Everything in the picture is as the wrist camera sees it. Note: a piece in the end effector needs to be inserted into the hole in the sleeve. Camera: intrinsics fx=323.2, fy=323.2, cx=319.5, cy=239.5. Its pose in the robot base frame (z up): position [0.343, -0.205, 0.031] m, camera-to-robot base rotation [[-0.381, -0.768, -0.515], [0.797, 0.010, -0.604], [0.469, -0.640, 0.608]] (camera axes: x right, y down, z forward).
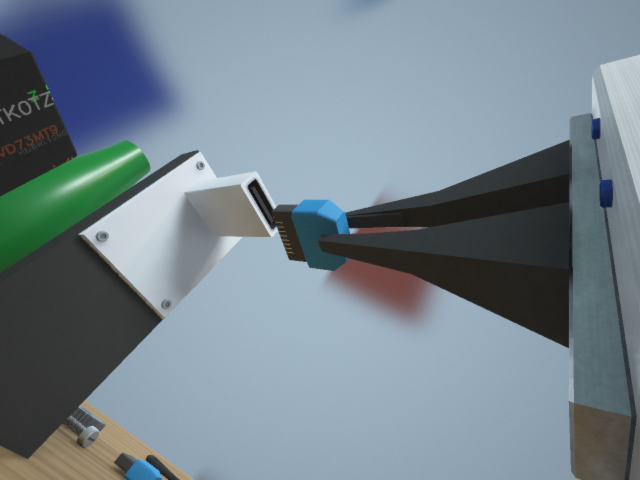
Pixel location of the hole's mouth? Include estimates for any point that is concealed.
[264, 205]
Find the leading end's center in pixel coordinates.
[284, 233]
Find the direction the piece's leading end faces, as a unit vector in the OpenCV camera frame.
[-0.85, -0.07, 0.52]
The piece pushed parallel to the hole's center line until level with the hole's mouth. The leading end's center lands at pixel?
[254, 233]
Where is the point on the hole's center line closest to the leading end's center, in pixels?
[294, 202]
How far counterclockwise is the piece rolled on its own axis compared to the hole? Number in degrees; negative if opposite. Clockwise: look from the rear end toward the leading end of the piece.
-6
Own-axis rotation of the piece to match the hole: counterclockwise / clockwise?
Counterclockwise
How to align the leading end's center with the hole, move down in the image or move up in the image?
Up
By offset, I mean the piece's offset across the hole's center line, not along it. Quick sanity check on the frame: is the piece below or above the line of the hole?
Below
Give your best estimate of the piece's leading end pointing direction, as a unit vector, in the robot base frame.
[0.11, -0.99, -0.04]
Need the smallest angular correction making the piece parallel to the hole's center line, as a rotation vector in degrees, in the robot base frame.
[-2, 0, -6]
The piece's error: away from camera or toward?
Toward the camera.
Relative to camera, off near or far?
Near
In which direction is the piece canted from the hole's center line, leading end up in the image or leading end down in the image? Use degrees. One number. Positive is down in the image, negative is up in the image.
-4
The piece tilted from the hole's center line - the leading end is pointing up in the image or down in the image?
Up
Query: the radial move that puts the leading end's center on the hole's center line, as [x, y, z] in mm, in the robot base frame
[6.4, 0.0, 13.2]
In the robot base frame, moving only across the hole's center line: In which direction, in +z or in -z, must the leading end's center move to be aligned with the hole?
+z
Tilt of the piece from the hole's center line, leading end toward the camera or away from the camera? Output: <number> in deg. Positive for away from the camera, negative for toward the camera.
-6
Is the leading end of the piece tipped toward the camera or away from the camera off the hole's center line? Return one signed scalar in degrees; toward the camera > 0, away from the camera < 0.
+6
